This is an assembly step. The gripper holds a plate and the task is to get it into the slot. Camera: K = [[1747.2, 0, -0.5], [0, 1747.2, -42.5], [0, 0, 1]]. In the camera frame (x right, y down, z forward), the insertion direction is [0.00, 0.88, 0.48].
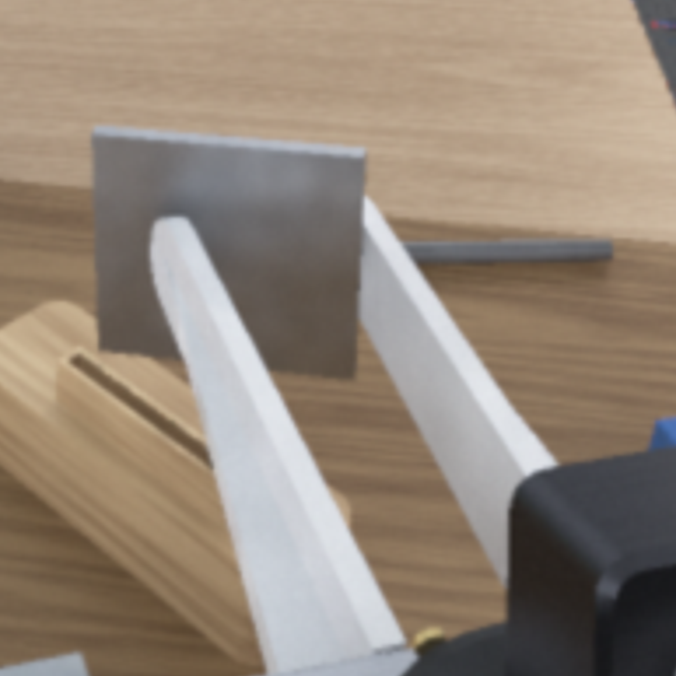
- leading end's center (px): (225, 361)
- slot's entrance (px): (160, 421)
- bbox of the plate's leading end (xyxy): [97, 341, 356, 381]
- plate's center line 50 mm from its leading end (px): (227, 149)
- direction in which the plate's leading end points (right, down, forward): [0.05, 0.91, 0.41]
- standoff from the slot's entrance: 19.1 mm
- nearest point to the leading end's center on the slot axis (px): (164, 351)
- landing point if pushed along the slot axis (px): (219, 431)
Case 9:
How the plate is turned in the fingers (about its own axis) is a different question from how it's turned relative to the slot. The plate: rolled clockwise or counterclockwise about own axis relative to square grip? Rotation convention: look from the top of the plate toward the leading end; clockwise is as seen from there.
clockwise
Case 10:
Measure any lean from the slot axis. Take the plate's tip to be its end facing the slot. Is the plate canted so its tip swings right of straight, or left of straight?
Right
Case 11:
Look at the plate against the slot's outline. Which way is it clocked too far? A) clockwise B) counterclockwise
B
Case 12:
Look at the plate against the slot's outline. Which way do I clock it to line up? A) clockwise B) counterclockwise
A
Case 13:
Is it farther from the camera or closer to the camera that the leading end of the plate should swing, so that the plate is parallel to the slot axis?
farther
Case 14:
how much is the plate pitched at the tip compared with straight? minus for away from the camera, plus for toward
+4°
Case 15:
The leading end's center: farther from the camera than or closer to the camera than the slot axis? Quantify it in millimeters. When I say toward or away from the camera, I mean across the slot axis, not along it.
closer, 1.1 mm
